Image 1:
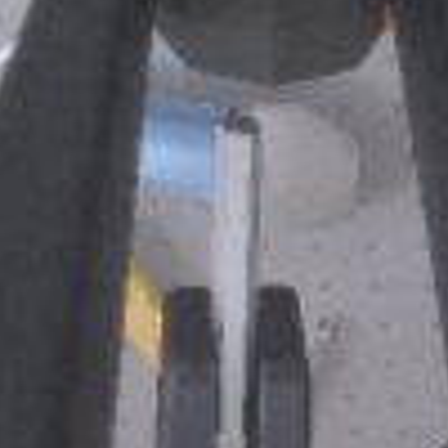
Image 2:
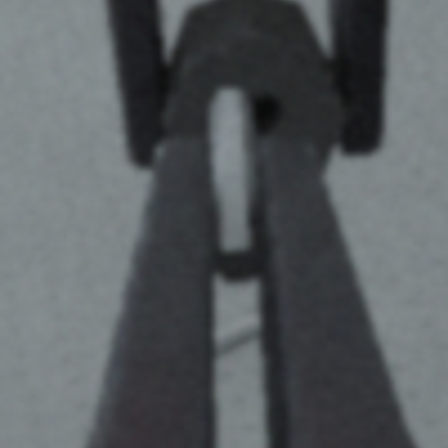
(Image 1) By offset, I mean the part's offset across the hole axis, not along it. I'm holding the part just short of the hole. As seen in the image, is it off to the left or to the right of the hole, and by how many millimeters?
To the left, 4.2 mm
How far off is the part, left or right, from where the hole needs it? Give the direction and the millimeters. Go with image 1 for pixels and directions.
4.2 mm left
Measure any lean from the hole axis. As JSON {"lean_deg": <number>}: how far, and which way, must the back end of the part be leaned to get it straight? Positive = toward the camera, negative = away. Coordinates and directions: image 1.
{"lean_deg": 3}
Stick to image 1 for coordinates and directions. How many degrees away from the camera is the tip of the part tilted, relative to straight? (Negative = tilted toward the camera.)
-3°
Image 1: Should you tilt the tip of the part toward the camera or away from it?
away
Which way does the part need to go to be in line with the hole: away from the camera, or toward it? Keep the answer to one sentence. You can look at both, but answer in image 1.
It needs to go away from the camera.
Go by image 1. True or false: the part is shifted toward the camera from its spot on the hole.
True
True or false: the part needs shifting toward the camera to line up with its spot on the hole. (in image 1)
False
